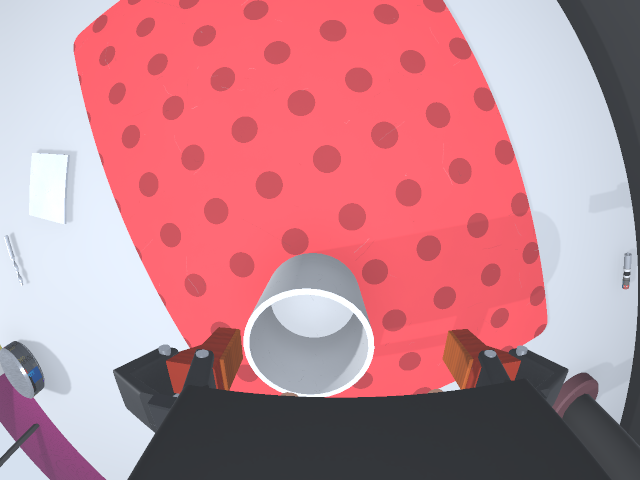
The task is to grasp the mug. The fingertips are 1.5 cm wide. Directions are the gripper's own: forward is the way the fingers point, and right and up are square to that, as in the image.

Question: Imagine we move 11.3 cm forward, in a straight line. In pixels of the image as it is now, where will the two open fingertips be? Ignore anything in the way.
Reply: (279, 267) and (392, 269)

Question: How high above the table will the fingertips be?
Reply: 0.7 cm

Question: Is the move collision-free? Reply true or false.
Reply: false

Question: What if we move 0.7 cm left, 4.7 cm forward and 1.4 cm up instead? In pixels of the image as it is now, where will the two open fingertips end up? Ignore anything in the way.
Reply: (249, 277) and (408, 280)

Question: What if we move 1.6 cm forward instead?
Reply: (250, 326) and (433, 328)

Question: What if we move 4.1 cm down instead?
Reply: (250, 412) and (428, 412)

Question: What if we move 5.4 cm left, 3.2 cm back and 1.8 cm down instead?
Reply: (109, 399) and (317, 434)

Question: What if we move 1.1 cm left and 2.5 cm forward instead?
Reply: (233, 316) and (407, 320)

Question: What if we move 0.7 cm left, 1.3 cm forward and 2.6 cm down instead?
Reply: (240, 374) and (414, 376)

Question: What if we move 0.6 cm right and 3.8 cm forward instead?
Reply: (270, 307) and (430, 308)
